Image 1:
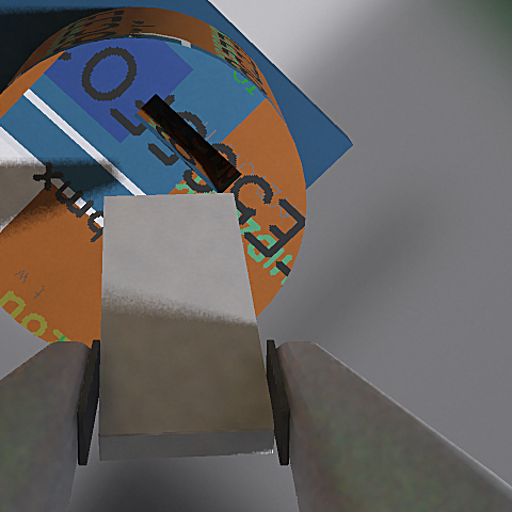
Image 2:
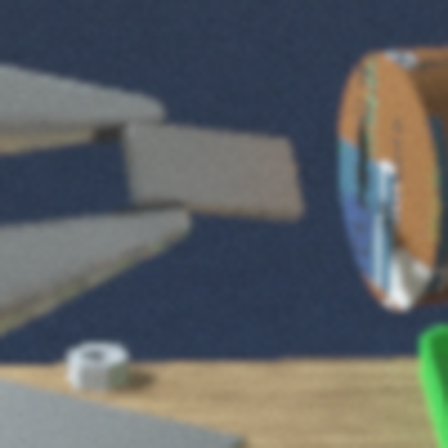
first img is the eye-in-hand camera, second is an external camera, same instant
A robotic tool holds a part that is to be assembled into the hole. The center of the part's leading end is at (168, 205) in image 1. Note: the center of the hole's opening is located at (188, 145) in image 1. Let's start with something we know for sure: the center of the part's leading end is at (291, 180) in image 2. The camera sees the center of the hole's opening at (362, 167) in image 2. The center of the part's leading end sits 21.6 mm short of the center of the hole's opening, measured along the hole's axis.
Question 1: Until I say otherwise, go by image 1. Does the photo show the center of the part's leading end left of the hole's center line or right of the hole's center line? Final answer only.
Left

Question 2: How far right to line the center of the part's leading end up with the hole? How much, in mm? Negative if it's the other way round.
3.6
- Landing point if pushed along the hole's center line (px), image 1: (169, 164)

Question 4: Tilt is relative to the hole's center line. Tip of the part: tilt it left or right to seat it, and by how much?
Right by 3°

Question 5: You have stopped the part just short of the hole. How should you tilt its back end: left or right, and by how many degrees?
Left, 3°
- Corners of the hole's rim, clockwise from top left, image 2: (359, 123), (367, 129), (365, 211), (357, 204)
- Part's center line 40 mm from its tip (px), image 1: (183, 398)
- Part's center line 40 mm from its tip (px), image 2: (156, 165)
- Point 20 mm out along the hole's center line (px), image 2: (290, 174)

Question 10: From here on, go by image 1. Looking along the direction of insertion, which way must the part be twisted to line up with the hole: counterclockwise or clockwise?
clockwise

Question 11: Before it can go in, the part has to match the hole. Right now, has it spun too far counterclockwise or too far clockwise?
counterclockwise
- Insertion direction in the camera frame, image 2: [0.93, -0.07, 0.37]

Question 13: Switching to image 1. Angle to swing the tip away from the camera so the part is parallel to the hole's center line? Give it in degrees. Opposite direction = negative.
17

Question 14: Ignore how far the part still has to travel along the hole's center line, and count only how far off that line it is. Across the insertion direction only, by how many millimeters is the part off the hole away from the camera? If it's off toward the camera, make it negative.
+3.6 mm

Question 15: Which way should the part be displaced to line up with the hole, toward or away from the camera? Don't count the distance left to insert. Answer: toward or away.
toward
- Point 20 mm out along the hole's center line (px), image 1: (190, 180)
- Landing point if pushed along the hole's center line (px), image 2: (369, 172)
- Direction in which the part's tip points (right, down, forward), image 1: [-0.06, -0.51, 0.86]

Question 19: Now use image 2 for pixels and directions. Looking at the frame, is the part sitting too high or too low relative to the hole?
Too low

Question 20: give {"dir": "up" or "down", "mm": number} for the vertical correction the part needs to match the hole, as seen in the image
{"dir": "up", "mm": 1.6}
